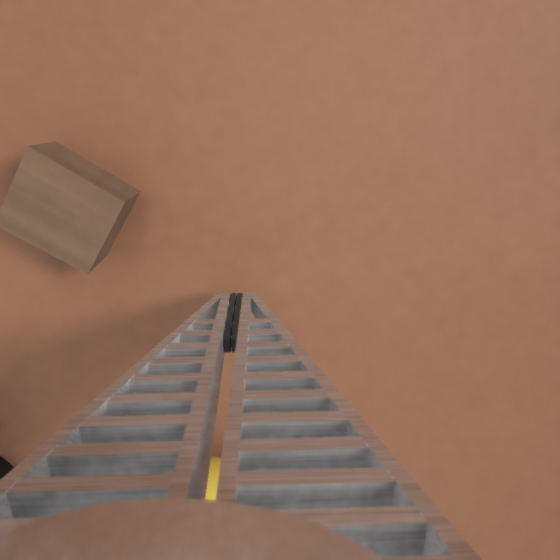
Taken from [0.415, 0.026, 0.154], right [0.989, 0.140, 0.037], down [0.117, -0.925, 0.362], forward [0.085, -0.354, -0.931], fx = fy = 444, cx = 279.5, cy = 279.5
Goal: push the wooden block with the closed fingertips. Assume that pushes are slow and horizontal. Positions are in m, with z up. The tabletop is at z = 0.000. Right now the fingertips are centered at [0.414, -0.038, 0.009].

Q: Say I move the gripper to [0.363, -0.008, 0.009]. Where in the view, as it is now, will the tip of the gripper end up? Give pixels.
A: [91, 197]

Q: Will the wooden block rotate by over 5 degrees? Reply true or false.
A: true
